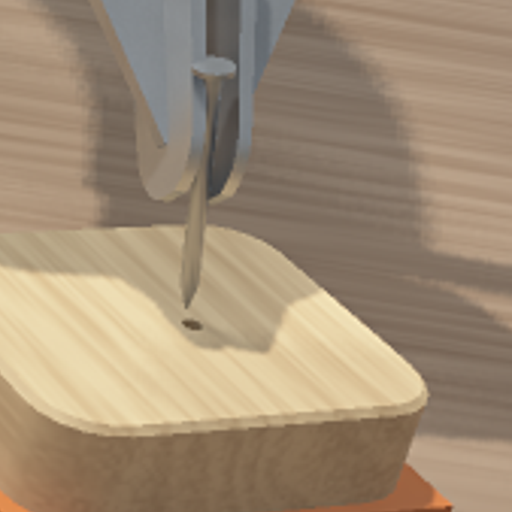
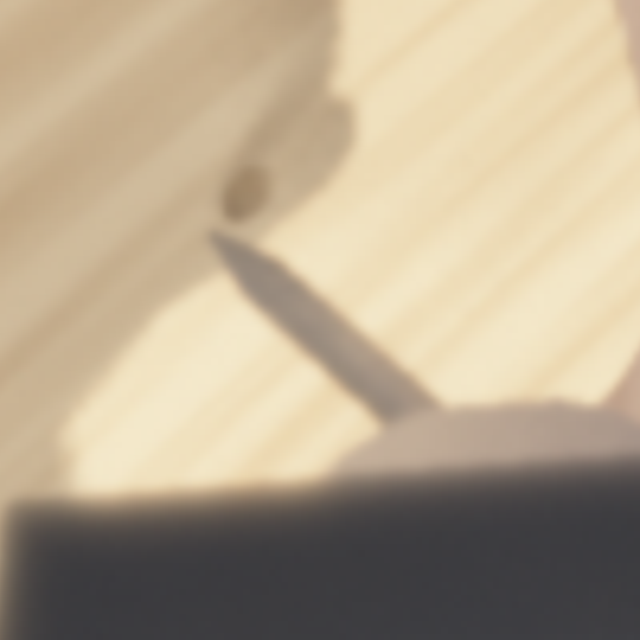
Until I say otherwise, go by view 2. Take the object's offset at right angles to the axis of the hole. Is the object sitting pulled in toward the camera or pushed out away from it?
Pulled in toward the camera, 1.8 mm.

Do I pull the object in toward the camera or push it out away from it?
Push it out away from the camera, 1.8 mm.

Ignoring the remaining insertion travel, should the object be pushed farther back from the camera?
Yes.

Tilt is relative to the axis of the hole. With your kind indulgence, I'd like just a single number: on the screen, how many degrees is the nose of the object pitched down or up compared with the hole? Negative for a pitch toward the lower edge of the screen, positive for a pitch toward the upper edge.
+5°

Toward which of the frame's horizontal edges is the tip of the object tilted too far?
Toward the top edge

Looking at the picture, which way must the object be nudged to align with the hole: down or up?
Up

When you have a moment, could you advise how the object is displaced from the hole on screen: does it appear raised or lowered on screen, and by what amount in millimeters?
Lowered, 2.9 mm

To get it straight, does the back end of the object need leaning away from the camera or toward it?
Toward the camera

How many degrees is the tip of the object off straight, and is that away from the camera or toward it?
8°, toward the camera

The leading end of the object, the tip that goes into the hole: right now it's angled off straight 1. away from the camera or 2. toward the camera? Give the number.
2
